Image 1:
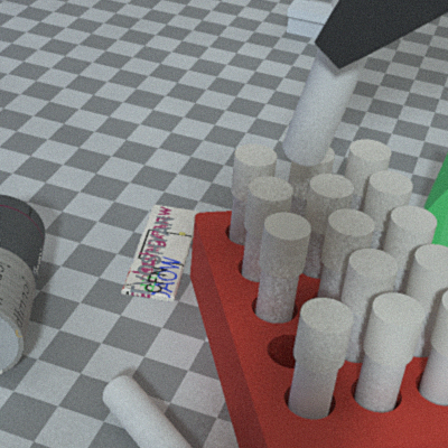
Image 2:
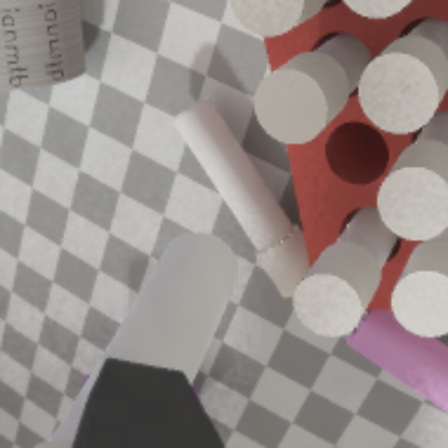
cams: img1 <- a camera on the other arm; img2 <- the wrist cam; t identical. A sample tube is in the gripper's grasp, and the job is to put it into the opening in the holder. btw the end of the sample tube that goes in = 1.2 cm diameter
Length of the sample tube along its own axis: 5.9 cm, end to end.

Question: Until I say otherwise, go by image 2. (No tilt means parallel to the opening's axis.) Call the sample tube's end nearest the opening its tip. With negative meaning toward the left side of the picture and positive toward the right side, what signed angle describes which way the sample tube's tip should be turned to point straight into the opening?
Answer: +10°

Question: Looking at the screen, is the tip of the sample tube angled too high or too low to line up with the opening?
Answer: Too high

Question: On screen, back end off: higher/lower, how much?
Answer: Lower, 7°

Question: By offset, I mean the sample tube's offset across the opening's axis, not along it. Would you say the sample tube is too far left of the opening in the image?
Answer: Yes

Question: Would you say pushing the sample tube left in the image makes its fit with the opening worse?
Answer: Yes

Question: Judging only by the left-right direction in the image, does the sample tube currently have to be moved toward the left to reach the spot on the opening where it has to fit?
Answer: No

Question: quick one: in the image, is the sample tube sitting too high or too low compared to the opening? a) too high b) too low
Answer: a

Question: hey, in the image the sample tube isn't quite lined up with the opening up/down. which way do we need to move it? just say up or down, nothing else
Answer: down
